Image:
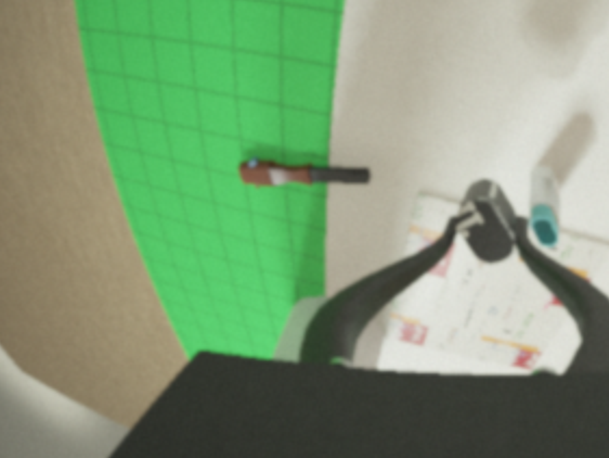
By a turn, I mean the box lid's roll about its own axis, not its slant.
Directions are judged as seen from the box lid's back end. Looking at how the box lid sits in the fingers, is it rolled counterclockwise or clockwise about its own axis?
counterclockwise
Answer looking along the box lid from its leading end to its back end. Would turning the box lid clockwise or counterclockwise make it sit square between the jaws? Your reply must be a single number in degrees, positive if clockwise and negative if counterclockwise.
-29.4
